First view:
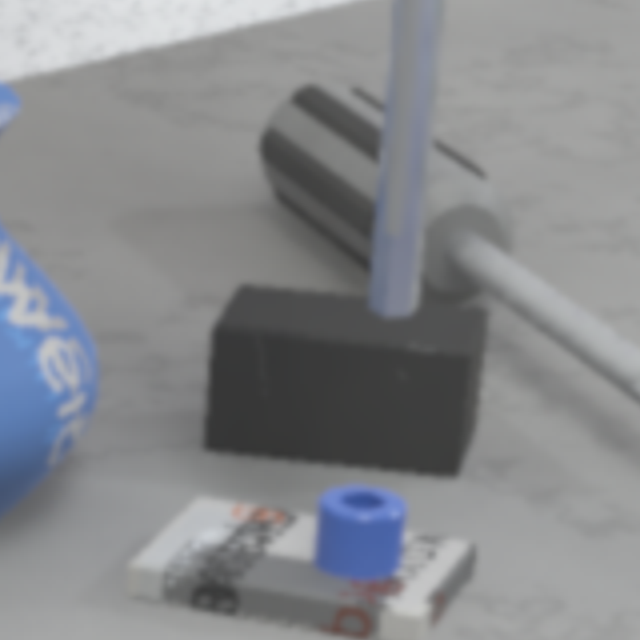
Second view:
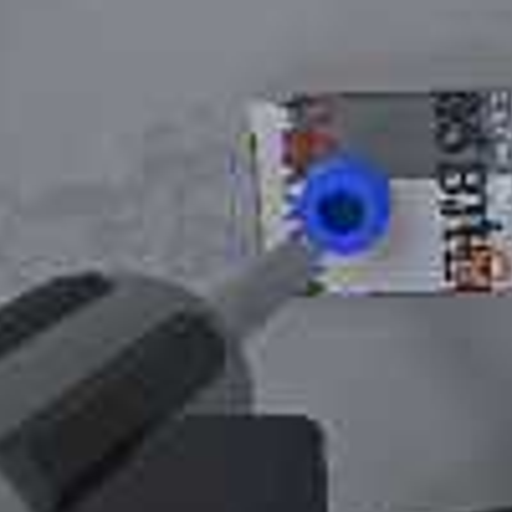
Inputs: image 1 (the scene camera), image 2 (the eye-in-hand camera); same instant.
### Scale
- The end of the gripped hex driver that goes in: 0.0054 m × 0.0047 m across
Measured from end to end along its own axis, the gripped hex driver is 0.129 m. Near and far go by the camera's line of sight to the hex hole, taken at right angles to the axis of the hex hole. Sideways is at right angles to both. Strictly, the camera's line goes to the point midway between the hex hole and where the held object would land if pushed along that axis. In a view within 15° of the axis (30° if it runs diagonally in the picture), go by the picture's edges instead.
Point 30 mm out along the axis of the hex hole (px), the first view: (386, 242)
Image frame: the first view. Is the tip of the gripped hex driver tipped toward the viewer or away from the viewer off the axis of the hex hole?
Away
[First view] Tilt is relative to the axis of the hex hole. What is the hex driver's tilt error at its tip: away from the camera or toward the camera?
The tip is off by 9° away from the camera.
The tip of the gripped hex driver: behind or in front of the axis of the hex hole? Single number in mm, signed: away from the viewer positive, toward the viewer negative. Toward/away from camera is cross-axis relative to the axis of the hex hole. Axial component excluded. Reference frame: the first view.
-2
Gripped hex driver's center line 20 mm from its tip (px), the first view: (408, 137)
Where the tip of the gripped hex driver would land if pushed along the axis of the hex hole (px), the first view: (374, 508)
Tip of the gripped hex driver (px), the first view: (393, 308)
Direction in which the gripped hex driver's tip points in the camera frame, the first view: [0.03, 0.78, 0.62]
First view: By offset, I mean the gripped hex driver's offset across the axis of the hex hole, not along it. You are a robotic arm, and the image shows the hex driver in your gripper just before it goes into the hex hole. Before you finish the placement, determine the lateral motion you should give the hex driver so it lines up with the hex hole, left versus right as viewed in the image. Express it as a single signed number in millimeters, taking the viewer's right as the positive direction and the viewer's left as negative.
-1 mm
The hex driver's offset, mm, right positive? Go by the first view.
1 mm
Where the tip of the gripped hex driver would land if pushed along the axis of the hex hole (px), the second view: (323, 199)
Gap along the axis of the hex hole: 23 mm
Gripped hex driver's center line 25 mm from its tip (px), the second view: (251, 297)
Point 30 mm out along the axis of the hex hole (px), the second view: (308, 295)
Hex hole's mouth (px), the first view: (362, 500)
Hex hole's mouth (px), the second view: (341, 213)
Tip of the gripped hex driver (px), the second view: (297, 260)
